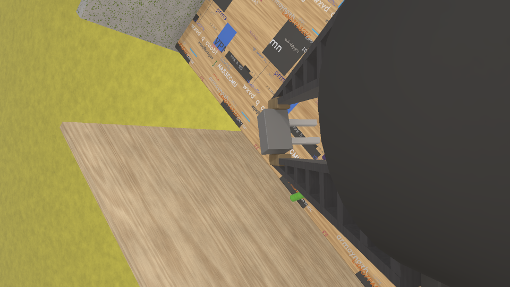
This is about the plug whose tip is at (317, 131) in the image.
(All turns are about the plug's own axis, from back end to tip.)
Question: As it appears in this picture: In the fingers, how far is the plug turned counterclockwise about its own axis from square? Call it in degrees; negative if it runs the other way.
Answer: 15
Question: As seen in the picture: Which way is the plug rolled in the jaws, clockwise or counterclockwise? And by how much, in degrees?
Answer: 15 degrees counterclockwise
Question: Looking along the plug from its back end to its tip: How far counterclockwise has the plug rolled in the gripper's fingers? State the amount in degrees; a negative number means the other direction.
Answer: 15
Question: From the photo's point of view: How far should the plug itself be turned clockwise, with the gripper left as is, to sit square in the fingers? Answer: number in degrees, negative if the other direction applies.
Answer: 15
